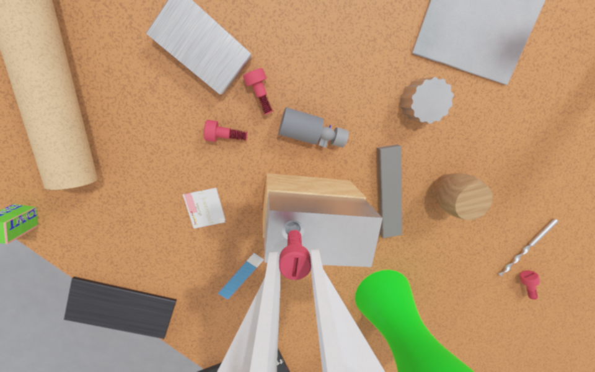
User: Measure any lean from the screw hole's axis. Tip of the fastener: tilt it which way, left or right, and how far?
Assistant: 5° to the left
